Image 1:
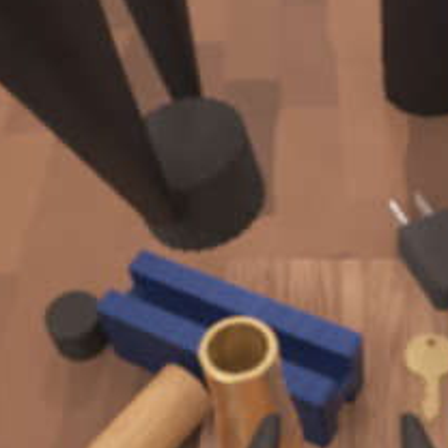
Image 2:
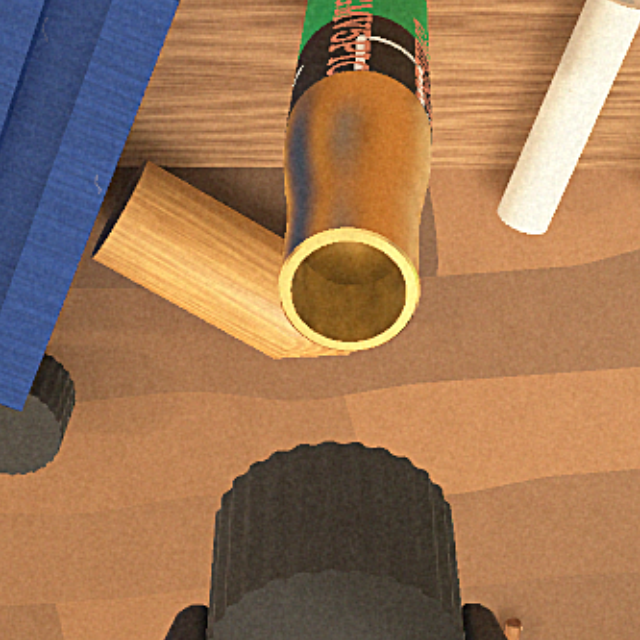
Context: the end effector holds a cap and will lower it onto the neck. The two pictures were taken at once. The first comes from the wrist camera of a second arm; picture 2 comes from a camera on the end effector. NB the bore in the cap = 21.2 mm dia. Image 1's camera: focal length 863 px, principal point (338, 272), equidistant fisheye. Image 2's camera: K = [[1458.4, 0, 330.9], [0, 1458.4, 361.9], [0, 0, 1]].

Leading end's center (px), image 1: (205, 202)
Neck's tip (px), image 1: (237, 347)
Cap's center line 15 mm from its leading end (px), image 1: (183, 152)
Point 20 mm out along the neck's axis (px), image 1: (225, 299)
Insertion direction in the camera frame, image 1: [0.05, 0.63, 0.77]
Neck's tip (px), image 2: (348, 292)
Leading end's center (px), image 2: (333, 528)
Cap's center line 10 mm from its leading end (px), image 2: (334, 598)
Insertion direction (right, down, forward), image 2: [0.04, -0.54, 0.84]
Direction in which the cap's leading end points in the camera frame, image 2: [-0.01, -0.63, 0.77]
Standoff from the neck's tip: 52.5 mm
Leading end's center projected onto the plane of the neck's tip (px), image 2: (349, 288)
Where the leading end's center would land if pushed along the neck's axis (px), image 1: (239, 348)

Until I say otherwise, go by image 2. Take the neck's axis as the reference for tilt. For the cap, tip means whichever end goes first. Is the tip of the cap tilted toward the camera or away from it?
toward

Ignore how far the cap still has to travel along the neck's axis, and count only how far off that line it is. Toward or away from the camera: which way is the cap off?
Toward the camera

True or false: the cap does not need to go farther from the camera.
False

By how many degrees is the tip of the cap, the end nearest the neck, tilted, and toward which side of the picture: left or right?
3° to the left

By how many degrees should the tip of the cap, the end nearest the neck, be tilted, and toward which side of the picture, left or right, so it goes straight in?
3° to the right
